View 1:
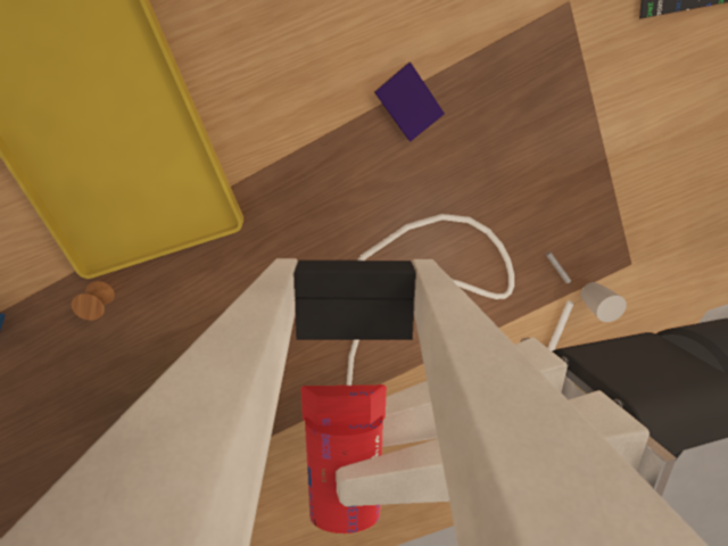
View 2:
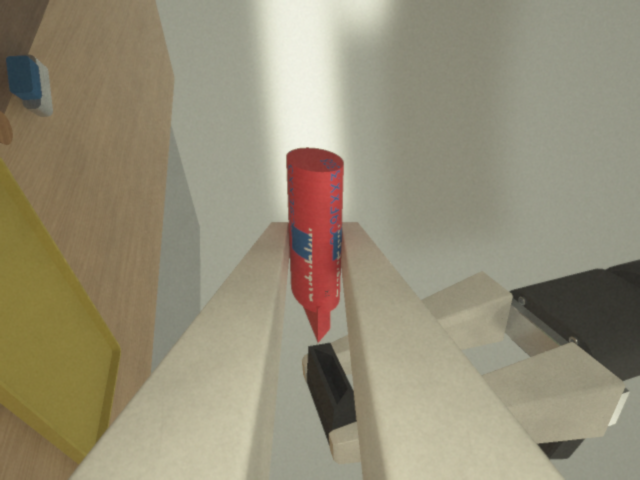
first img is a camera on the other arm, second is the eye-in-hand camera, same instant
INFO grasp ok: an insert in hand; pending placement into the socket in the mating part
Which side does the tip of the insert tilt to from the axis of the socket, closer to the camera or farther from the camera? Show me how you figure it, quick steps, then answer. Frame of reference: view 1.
Tip at (343, 390)
50 mm back along its center line: (344, 487)
If it were straight, that would be at (344, 492)
The difference has a component of 5.1 px farther from the camera
At about 1.91 px/mm, that's 5.1 / 1.91 = 2.7 mm
Its tail end leans asin(2.7 / 50) = 3° that way, so its tip points closer to the camera
So: Closer
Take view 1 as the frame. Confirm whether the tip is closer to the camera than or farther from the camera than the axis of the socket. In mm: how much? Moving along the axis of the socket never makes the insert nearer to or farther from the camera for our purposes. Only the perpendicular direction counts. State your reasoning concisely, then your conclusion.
View 1: tip at (343, 390), socket at (354, 332)
View 2: tip at (315, 316), socket at (332, 372)
Let g be the gap along the axis, d the offset away from view 1's camera, and s the offset to the right in view 1
s ≈ -3.9 mm
In view 1 it looks 21.8 mm out along the axis: 0.88 g - 0.47 d - 0.01 s = 21.8
In view 2 it looks -8.9 mm across the axis (right is positive): -0.93 d + 0.37 s = -8.9
Solving: g = 29.0 mm, d = 8.0 mm
So: 8.0 mm farther
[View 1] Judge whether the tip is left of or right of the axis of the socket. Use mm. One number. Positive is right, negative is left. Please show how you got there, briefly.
Tip at (343, 390), socket at (354, 332)
Gap along the axis ≈ 28.9 mm
Pushed straight in, it lands at (343, 321)
Its miss has a component of 11.2 px left
Scale that way ≈ 2.89 px/mm
Offset = 11.2 / 2.89 = 3.9 mm
So: -3.9
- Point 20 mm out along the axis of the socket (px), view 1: (354, 382)
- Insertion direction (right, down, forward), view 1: [0.01, -0.94, -0.35]
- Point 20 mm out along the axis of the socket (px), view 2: (335, 337)
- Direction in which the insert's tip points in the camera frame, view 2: [0.00, 0.89, 0.46]
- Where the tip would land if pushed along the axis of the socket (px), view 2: (312, 369)
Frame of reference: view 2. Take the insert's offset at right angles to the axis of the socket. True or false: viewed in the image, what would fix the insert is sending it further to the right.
True
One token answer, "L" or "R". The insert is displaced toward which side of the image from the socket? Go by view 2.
L
